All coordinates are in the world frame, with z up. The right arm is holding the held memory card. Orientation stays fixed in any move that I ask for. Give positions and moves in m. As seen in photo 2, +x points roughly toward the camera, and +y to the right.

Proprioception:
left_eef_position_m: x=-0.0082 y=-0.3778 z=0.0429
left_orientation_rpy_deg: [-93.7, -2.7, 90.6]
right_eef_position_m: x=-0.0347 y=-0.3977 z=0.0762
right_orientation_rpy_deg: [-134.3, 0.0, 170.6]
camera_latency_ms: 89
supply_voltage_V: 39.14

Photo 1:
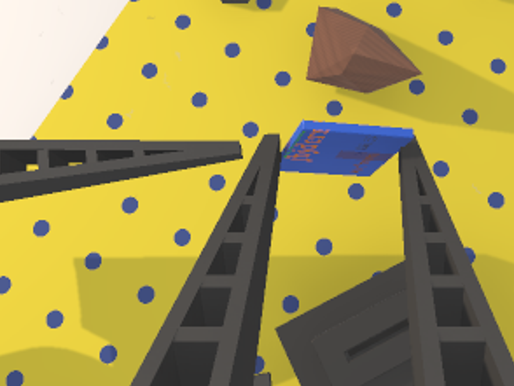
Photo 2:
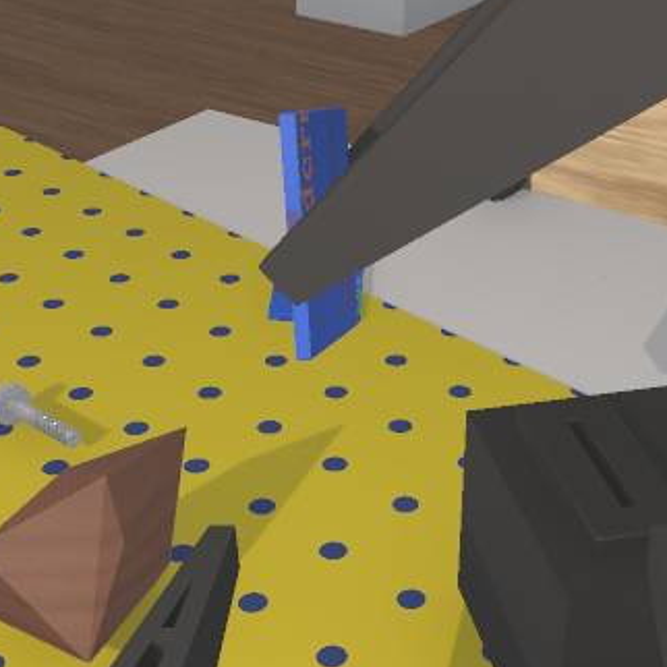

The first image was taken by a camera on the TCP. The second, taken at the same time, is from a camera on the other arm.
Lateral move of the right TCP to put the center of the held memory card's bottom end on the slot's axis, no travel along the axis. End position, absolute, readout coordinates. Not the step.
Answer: x=-0.0447 y=-0.3555 z=0.0762
